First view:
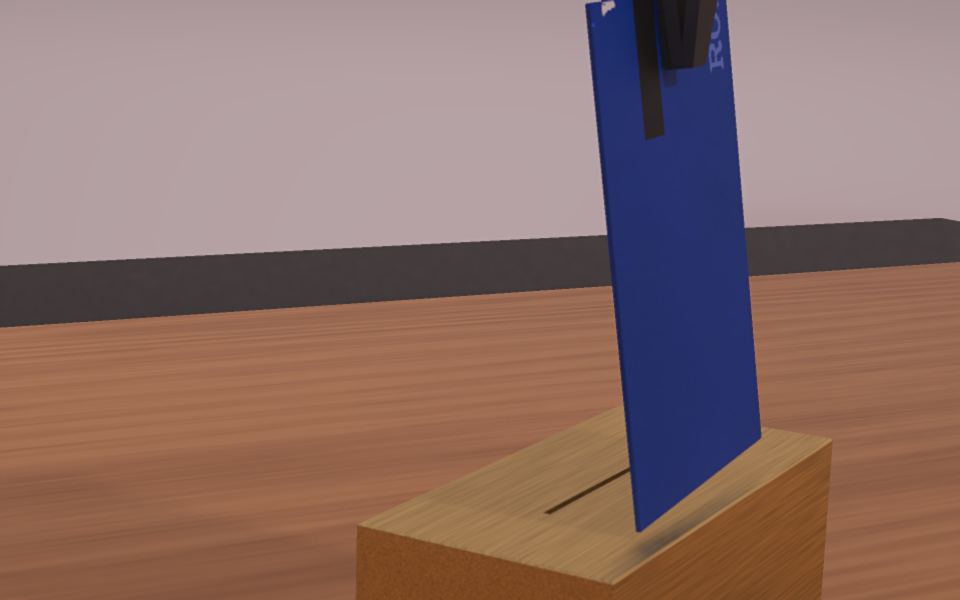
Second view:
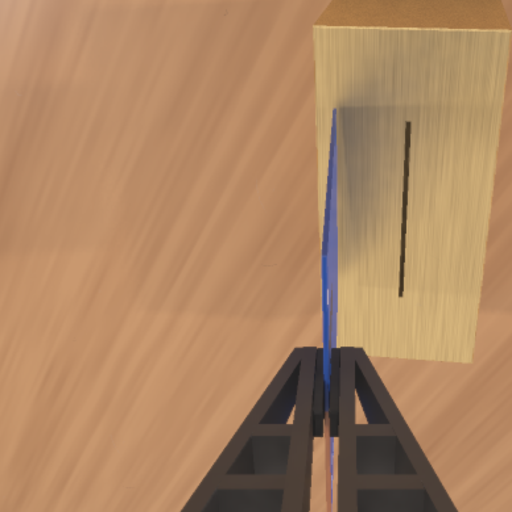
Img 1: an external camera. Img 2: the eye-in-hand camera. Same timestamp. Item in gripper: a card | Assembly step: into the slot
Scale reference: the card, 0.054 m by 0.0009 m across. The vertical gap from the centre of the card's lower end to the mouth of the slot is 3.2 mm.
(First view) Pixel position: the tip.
(703, 482)
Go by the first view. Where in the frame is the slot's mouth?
(616, 476)
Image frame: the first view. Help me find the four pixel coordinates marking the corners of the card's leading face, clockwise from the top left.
(639, 530), (754, 440), (759, 440), (644, 530)
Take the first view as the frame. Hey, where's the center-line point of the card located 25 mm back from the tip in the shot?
(691, 345)
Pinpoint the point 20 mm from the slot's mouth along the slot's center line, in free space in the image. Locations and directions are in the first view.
(621, 371)
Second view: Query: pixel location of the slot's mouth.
(404, 215)
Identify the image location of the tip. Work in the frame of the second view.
(335, 206)
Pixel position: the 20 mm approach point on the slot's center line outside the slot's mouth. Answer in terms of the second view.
(400, 251)
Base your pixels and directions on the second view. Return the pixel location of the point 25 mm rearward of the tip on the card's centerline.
(333, 245)
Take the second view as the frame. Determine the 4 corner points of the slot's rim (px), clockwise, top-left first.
(405, 124), (411, 124), (403, 294), (398, 294)
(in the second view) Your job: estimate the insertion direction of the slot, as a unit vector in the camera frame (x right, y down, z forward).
[0.12, -0.53, 0.84]
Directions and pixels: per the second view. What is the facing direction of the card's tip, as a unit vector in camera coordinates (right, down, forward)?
[0.00, -0.47, 0.88]
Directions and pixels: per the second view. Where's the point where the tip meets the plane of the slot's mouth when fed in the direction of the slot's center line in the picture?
(337, 201)
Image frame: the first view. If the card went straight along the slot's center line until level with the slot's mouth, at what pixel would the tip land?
(702, 499)
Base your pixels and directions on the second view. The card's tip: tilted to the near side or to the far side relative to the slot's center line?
far side
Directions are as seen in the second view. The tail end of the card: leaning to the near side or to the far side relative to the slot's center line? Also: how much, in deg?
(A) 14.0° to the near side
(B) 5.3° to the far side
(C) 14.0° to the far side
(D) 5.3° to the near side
D
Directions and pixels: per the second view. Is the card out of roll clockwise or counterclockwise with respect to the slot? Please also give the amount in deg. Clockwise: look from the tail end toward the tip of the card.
0.0°
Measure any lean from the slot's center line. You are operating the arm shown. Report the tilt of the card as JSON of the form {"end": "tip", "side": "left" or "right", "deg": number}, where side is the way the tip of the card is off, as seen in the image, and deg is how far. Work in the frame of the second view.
{"end": "tip", "side": "left", "deg": 6.1}
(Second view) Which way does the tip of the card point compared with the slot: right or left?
Left
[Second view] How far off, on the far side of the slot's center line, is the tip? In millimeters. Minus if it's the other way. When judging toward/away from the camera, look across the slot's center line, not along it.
-0.2
